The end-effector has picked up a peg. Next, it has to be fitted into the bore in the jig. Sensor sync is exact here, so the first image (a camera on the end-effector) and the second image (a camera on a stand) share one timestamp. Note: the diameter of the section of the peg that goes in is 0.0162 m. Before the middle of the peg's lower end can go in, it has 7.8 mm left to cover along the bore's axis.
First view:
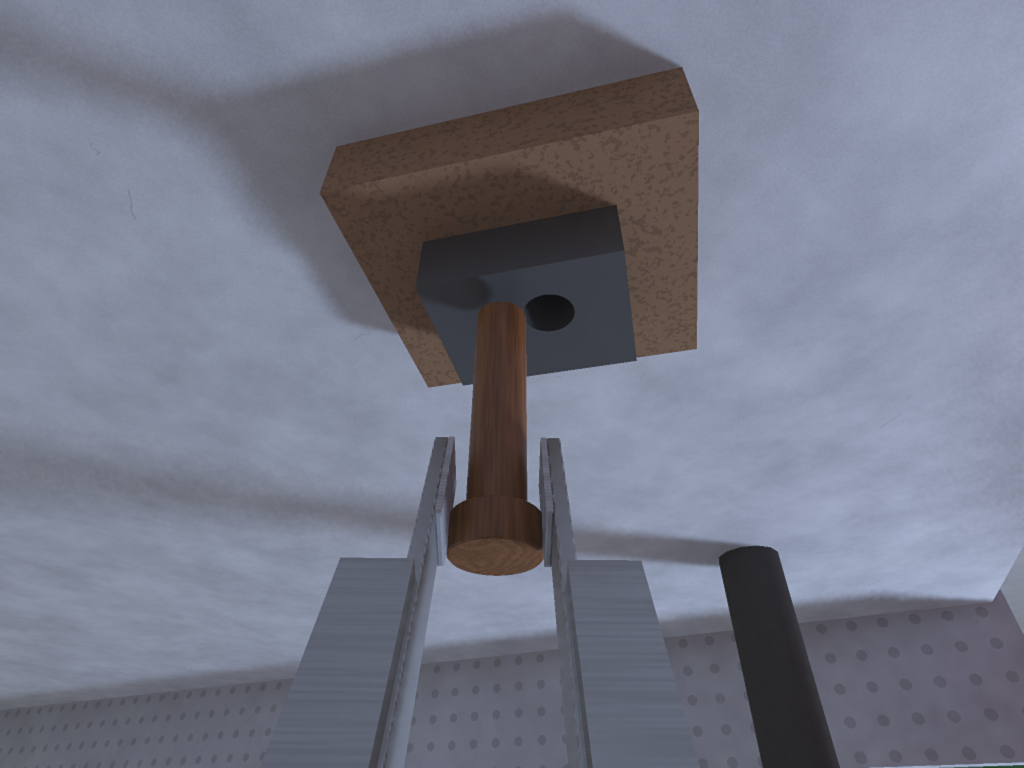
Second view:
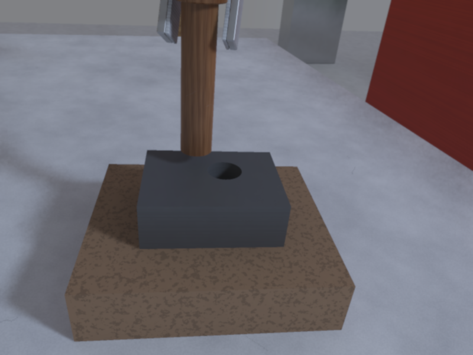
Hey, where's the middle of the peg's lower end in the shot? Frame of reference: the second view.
[196, 149]

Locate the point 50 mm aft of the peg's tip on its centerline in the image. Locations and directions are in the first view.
[498, 445]

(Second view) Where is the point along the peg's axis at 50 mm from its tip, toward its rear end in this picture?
[198, 51]

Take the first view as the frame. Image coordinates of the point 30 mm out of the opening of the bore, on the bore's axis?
[551, 380]

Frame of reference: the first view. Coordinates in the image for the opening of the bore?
[548, 313]

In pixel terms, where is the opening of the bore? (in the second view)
[224, 170]

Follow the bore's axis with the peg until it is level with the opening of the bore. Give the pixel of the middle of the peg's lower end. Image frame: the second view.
[195, 162]

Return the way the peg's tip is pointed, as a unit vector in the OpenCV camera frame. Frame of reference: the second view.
[-0.08, 0.86, 0.51]

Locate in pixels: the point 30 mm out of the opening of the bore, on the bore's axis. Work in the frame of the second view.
[228, 116]

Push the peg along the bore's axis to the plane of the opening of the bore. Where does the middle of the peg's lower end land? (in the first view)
[502, 302]

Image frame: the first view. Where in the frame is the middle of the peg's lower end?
[501, 319]

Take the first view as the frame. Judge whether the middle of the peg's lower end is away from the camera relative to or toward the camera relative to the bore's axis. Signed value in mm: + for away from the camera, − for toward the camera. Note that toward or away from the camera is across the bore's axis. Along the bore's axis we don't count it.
-5.3

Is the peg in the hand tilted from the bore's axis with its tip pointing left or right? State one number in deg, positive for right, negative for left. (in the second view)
0

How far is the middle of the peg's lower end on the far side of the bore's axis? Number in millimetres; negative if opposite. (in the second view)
+7.4
